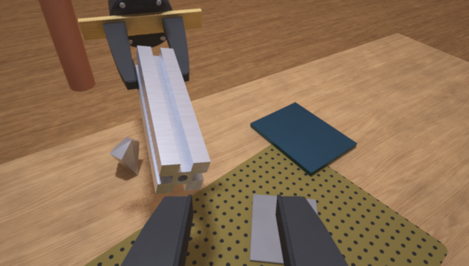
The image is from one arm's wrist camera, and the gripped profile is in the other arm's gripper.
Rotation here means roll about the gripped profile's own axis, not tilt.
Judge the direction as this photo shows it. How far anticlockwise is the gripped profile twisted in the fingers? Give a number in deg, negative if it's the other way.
-13
